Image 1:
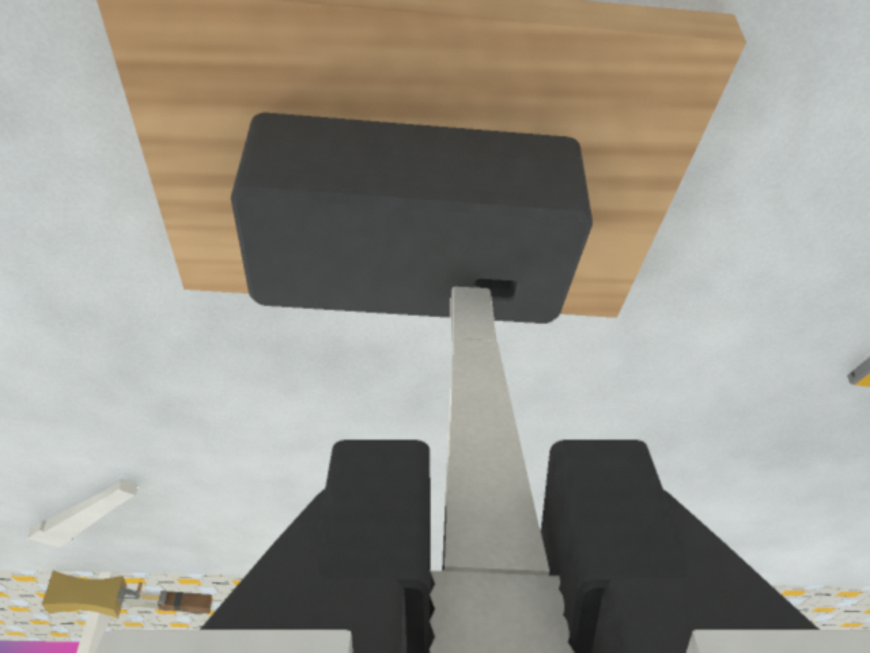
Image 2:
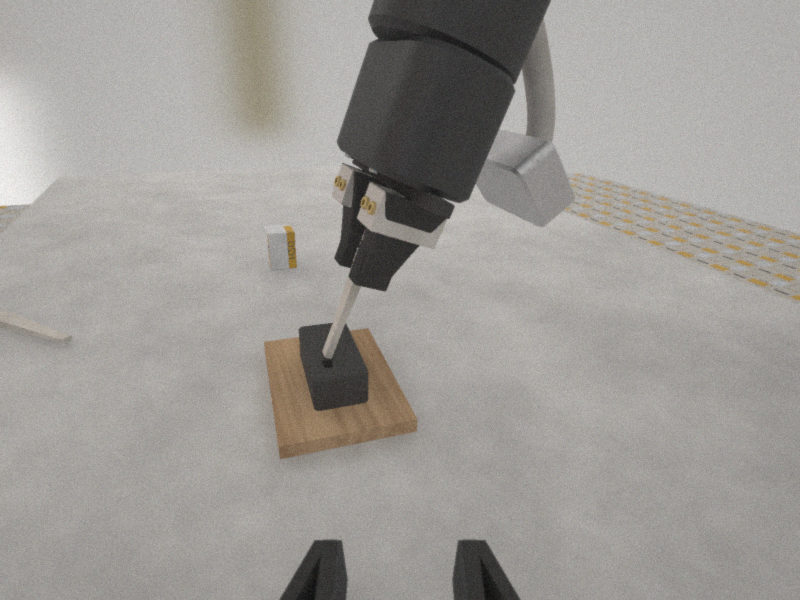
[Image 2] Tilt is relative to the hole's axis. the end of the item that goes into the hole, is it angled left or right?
left

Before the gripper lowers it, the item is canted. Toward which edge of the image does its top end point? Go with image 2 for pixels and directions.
Right

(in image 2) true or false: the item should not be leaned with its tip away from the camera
false

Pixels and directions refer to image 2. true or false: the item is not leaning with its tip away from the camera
true

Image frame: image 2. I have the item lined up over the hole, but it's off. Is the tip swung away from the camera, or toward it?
Toward the camera.

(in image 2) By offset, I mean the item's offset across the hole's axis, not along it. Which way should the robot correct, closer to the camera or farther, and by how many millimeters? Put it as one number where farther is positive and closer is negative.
-4.5 mm
